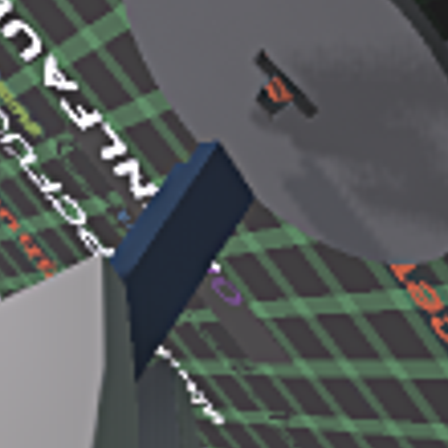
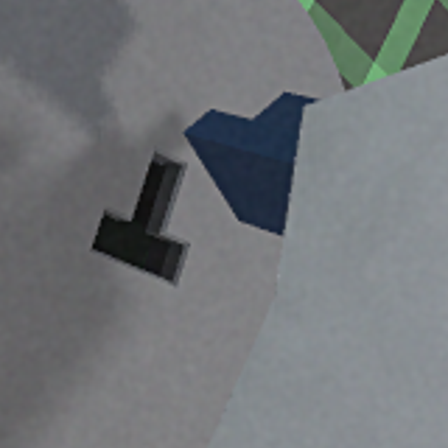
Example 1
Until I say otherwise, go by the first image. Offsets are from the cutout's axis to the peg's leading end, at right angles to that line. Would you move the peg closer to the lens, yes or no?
Yes
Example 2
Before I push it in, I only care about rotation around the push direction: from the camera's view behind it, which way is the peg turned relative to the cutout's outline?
Clockwise
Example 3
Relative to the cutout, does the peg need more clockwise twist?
No.
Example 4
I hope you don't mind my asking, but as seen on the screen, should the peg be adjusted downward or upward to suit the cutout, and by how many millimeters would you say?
Upward, 1 mm
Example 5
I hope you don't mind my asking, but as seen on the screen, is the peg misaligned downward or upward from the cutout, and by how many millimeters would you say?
Downward, 1 mm
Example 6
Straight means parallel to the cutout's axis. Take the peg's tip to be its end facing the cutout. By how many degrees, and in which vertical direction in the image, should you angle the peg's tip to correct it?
10° down
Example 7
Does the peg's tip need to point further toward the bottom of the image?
Yes
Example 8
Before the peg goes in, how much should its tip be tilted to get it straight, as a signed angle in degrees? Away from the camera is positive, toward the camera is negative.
-9°
